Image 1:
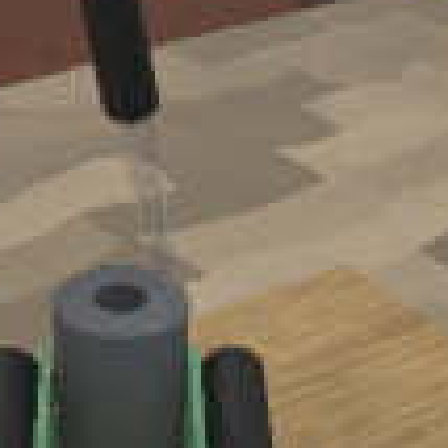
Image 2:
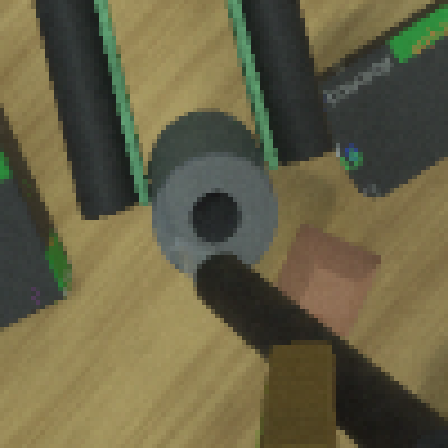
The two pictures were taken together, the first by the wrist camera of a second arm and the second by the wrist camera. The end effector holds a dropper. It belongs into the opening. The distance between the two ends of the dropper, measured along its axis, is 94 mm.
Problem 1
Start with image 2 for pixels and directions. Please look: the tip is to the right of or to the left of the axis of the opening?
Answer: Left

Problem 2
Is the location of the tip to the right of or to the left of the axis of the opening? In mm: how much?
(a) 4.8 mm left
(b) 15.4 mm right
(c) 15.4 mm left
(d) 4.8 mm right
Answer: a

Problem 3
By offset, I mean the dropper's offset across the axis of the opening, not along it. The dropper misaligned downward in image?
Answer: Yes

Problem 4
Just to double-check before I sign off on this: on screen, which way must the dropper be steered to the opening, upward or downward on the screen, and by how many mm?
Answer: Upward, 2.5 mm

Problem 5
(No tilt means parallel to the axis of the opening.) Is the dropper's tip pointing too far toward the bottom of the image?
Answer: Yes

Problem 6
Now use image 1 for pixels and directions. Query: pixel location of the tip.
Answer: [169, 284]

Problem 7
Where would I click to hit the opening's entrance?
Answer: [121, 297]

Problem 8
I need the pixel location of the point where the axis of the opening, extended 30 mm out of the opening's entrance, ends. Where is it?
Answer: [124, 45]

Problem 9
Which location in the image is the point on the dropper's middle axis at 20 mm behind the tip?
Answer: [136, 126]

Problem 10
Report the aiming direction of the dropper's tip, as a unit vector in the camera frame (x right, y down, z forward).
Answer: [0.17, 0.81, 0.56]

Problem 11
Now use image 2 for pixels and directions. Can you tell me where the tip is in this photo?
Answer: [175, 242]

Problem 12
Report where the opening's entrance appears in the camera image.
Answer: [215, 217]

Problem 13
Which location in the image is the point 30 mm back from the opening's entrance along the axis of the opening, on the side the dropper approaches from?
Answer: [230, 289]

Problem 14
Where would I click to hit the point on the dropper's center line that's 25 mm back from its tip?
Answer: [226, 285]

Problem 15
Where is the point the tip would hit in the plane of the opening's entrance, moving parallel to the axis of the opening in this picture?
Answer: [175, 239]

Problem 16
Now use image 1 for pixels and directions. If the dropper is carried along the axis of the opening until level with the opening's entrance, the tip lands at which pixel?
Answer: [168, 291]
